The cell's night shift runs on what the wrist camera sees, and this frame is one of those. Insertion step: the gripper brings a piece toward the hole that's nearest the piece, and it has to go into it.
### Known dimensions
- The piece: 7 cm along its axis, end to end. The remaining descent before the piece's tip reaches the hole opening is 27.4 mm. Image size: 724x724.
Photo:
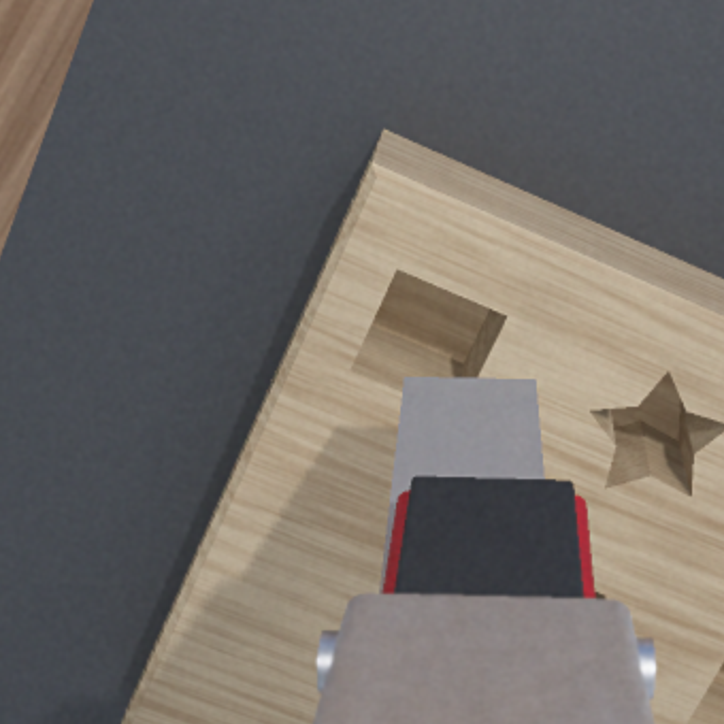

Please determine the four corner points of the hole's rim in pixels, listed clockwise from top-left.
(396, 268), (508, 316), (459, 415), (349, 370)
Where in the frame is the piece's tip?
(468, 436)
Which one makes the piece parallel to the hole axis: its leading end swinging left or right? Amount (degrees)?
Right, 1°
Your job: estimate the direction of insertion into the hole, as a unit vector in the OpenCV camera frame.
[-0.02, -0.34, 0.94]
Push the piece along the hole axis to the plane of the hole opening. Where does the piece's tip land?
(474, 360)
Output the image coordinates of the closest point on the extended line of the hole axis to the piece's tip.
(417, 417)
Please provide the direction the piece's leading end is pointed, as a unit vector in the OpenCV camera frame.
[-0.04, -0.34, 0.94]
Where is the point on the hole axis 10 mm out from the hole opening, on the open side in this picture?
(424, 368)
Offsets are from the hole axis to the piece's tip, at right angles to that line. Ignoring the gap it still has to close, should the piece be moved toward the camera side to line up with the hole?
Yes
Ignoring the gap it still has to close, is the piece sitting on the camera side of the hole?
No
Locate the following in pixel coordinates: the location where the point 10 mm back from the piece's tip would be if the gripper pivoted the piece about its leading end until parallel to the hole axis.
(466, 469)
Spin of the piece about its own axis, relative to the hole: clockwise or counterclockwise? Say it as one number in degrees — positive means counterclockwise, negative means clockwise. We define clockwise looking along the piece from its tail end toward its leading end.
23
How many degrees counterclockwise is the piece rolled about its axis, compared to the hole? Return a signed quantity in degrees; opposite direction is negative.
23
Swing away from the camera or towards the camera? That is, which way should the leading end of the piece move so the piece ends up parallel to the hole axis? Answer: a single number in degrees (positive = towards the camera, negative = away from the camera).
0
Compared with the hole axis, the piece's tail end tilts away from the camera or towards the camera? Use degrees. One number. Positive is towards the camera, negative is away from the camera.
0
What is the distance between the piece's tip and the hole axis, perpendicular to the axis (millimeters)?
8 mm
